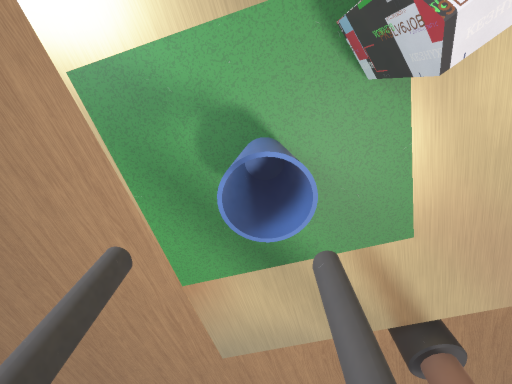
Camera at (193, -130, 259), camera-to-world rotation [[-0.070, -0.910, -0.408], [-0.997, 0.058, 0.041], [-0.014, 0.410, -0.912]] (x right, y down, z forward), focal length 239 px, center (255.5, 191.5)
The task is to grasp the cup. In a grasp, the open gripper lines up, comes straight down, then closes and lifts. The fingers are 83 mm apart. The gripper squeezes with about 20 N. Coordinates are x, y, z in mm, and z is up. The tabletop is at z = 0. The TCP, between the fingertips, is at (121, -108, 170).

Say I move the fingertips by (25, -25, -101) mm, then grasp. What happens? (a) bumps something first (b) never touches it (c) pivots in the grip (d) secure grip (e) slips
e

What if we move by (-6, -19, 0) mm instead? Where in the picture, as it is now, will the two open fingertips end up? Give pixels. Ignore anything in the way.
(177, 265) and (353, 268)

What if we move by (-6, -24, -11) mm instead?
(192, 249) and (354, 253)

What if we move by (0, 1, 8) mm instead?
(123, 269) and (314, 272)

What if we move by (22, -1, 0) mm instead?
(120, 217) and (315, 220)
